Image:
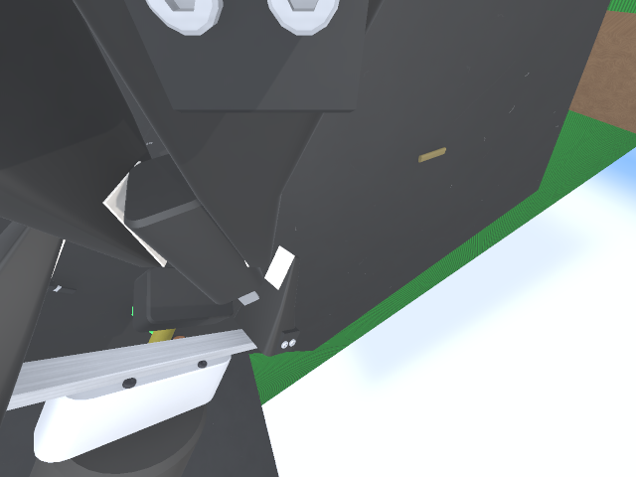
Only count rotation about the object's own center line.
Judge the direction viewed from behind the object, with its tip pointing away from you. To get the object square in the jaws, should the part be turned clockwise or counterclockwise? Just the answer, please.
clockwise
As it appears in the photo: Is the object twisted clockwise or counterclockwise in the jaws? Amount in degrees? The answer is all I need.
25° counterclockwise
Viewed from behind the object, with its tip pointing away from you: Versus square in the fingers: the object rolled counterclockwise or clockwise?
counterclockwise
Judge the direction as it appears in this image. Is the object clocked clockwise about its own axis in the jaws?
no
